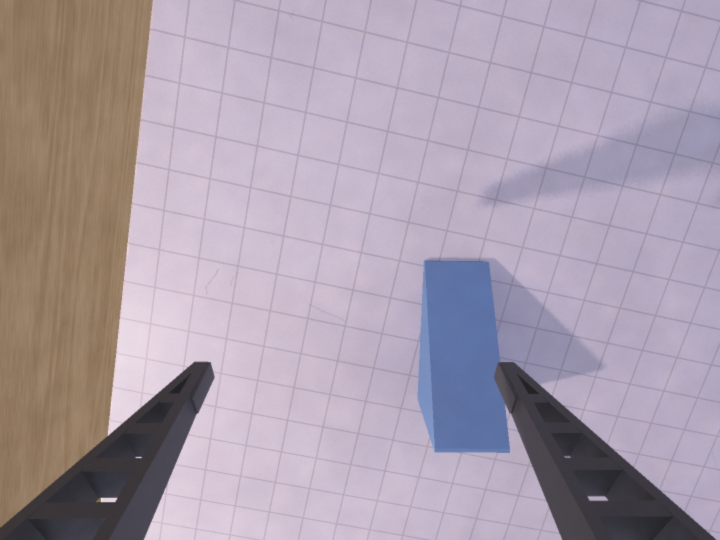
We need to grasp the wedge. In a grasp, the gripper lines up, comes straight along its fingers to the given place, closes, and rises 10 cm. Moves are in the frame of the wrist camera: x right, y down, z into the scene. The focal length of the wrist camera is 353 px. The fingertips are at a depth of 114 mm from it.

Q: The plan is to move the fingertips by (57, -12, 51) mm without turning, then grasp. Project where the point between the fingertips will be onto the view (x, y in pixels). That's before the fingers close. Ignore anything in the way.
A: (478, 312)

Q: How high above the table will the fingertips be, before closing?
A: 33 mm

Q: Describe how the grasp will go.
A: The fingers miss it, and close on air.

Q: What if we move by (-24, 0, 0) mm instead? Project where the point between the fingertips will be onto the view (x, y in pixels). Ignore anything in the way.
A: (279, 369)

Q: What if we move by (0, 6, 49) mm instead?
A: (356, 353)

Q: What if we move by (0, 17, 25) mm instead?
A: (355, 393)

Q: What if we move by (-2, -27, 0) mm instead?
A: (349, 285)

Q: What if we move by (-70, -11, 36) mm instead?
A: (190, 320)

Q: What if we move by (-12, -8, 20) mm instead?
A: (324, 333)

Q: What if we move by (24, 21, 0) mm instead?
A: (428, 434)

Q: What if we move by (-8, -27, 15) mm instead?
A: (332, 284)
